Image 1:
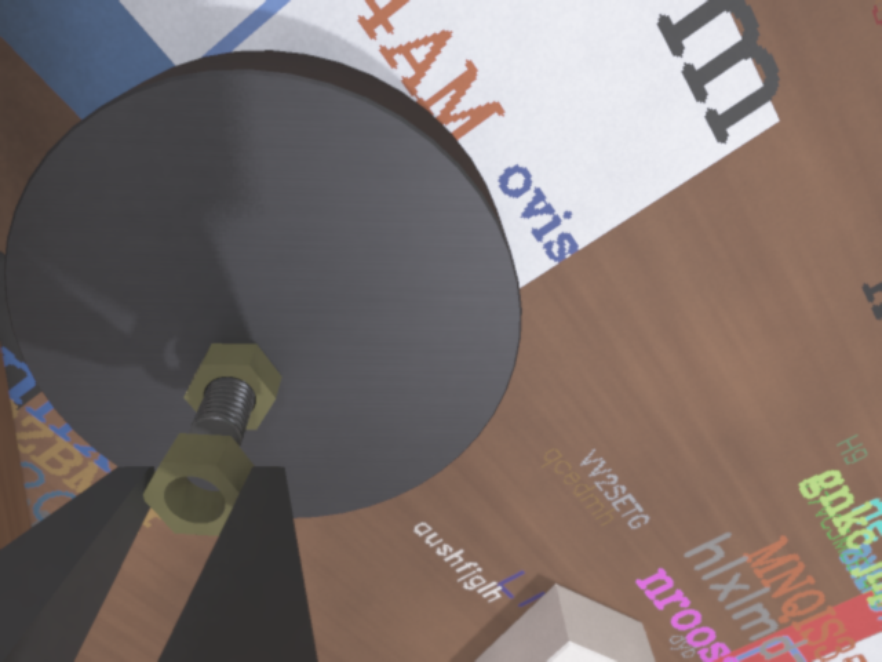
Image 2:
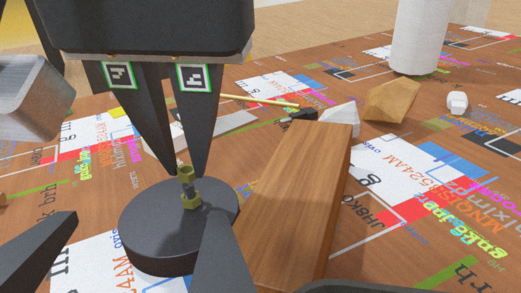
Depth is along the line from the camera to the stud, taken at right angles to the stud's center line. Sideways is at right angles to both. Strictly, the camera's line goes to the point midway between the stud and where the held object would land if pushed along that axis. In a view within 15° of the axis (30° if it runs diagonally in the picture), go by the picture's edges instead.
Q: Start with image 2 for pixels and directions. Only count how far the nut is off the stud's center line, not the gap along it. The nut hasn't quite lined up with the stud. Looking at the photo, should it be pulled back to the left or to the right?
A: It should be pulled back to the left.
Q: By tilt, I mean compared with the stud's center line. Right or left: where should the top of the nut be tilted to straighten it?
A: left
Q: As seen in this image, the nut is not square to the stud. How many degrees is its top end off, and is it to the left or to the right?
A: 4 degrees, to the right
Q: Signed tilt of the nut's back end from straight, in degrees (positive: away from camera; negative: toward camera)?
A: -4°
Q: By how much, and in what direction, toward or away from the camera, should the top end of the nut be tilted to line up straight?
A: 4° away from the camera
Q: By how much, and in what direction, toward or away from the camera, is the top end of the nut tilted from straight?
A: 4° toward the camera
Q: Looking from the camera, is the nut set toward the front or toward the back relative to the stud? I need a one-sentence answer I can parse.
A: It is set toward the back.
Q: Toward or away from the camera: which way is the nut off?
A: Away from the camera
